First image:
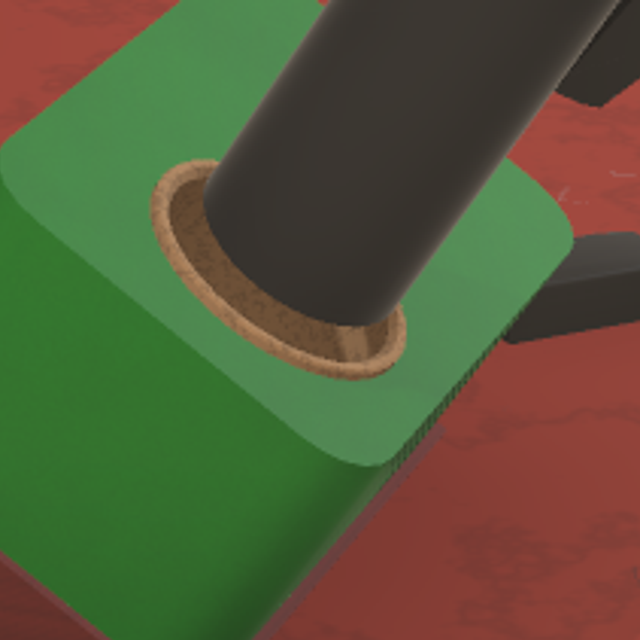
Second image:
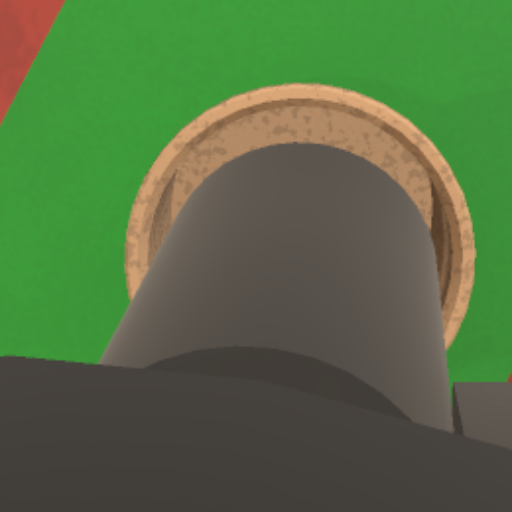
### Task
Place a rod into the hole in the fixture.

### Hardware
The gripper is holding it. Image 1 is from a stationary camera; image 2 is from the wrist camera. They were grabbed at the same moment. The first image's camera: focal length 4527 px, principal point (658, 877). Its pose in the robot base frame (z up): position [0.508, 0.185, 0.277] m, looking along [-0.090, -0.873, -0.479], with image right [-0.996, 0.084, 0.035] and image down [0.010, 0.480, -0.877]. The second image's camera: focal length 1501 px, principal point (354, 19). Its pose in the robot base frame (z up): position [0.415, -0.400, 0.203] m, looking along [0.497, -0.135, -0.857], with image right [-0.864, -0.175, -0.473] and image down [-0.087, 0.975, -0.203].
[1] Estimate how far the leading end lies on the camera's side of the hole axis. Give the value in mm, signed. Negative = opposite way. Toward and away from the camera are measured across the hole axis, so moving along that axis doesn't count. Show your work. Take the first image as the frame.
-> The first image: leading end at (302, 242), hole at (284, 263)
The second image: leading end at (300, 276), hole at (300, 259)
Let g be the gap along the axis, d the offset away from the first image's camera, and s the offset to the right in the first image
s ≈ 0.3 mm
In the first image it looks 3.8 mm out along the axis: 0.88 g + 0.48 d = 3.8
In the second image it looks 1.9 mm out along the axis: 0.23 g - 0.9 d + 0.36 s = 1.9
Solving: g = 4.7 mm, d = -0.8 mm
So: +0.8

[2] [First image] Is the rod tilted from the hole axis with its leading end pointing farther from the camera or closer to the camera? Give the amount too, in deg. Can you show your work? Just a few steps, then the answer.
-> Leading end at (302, 242)
30 mm back along its center line: (413, 84)
If it were straight, that would be at (423, 80)
The difference has a component of 7.9 px closer to the camera
At about 3.33 px/mm, that's 7.9 / 3.33 = 2.4 mm
Its back end leans asin(2.4 / 30) = 5° that way, so its leading end points farther from the camera
So: Farther, 5°

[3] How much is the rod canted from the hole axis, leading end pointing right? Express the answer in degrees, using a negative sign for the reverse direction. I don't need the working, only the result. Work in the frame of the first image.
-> +1
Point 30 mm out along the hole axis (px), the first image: (403, 102)
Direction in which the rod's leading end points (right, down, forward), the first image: [-0.53, 0.61, 0.59]
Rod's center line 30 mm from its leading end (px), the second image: (280, 377)
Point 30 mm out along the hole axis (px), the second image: (297, 333)
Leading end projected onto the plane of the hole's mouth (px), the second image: (300, 266)
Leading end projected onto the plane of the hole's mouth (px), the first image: (284, 267)

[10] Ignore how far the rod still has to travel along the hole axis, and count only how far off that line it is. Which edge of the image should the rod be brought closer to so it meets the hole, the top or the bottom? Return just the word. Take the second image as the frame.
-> top

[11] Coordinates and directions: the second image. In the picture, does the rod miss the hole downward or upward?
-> It misses downward in the picture.

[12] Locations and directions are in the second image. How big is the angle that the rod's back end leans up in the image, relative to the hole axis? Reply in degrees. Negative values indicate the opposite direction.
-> -4

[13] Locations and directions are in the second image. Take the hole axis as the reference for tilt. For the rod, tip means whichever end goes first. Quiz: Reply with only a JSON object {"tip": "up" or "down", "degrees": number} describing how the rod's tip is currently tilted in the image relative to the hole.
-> {"tip": "up", "degrees": 4}

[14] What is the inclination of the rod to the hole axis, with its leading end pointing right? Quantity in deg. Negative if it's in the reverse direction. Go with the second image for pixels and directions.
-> +3

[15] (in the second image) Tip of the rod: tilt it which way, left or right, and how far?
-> 3° to the left

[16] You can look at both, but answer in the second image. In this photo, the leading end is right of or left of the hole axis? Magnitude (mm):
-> 0.0 mm
